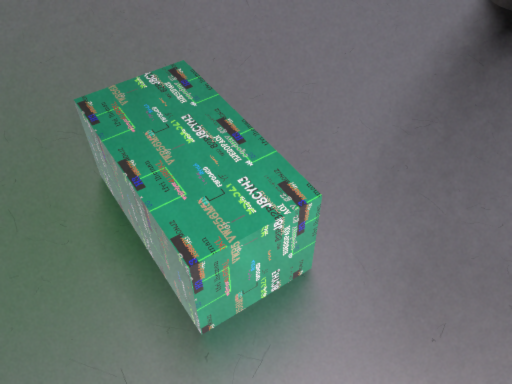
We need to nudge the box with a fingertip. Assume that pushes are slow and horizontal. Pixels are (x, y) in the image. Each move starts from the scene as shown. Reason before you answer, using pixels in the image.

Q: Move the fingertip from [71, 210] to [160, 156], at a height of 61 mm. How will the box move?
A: Center of mass: [191, 183]
Looking along the push, its line passes 21 mm left of the center of mass.
Pushing on the left turns it clockwise.
Answer: It slides, and turns clockwise by about 25° (seen from above).

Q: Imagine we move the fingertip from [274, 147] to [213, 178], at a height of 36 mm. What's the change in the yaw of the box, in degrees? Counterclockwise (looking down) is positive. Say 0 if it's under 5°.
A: Center of mass: [191, 183]
Looking along the push, its line passes 1 mm left of the center of mass.
That leaves almost no lever to turn it.
Answer: 0
